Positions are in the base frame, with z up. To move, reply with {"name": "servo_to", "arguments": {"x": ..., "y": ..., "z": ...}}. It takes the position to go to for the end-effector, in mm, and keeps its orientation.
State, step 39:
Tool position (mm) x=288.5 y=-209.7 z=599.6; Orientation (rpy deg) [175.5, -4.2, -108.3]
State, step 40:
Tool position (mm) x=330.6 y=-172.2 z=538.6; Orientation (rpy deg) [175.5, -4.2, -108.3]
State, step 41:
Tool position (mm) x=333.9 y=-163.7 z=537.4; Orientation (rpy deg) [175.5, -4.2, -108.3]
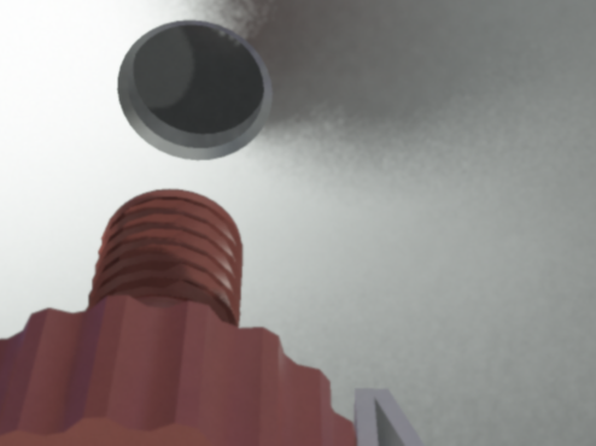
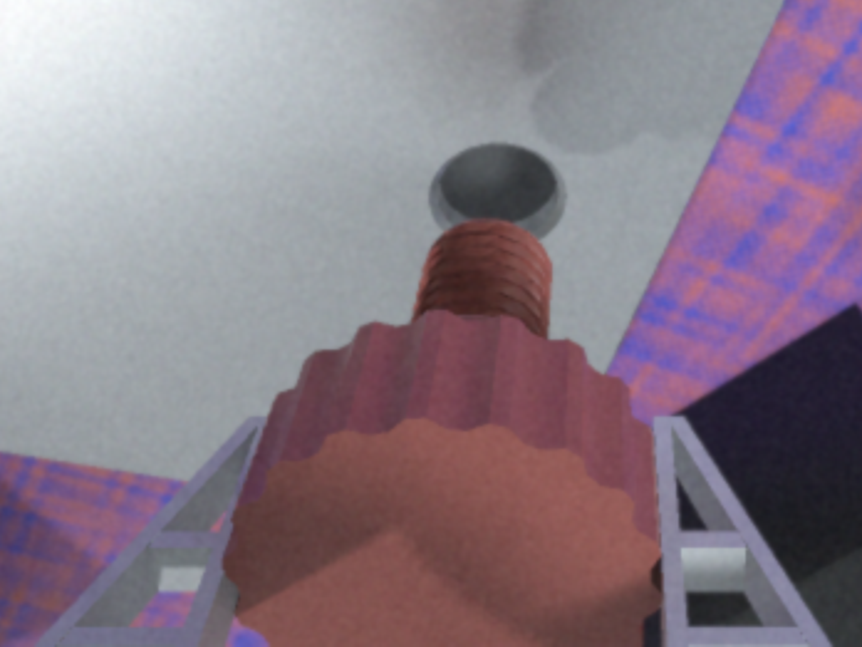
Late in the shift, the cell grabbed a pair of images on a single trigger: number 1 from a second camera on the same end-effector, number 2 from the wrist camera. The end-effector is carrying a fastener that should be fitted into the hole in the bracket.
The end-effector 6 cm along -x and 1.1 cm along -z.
{"name": "servo_to", "arguments": {"x": 273.9, "y": -163.7, "z": 526.4}}
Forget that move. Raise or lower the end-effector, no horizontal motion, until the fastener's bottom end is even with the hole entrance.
{"name": "servo_to", "arguments": {"x": 333.9, "y": -163.7, "z": 514.4}}
